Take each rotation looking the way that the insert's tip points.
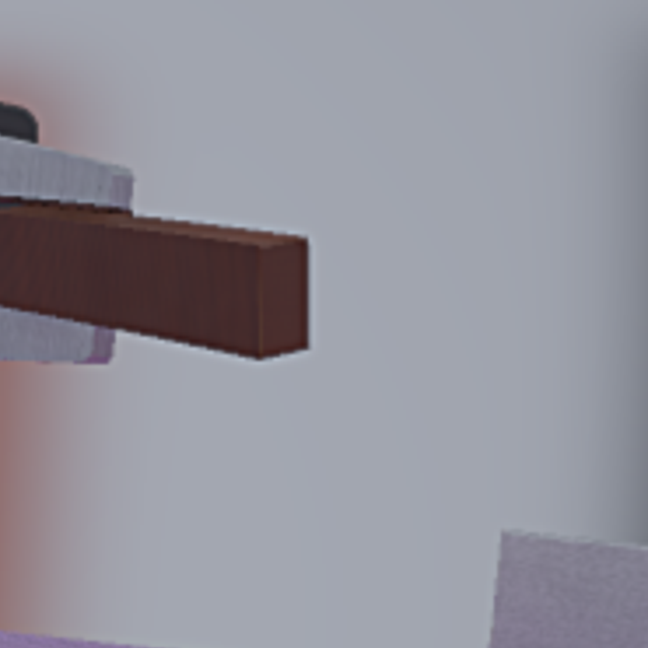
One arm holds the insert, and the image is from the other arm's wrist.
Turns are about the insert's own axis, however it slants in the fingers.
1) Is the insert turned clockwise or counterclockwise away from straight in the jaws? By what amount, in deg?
Clockwise, 13 degrees
